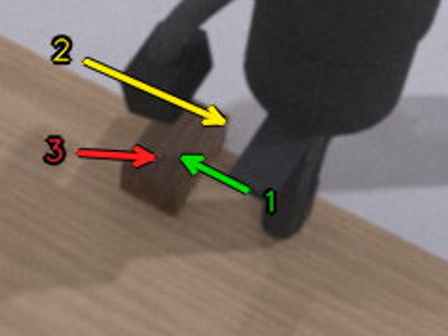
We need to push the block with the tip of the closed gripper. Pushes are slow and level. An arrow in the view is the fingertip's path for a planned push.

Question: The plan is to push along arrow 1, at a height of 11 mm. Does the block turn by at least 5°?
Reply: No.
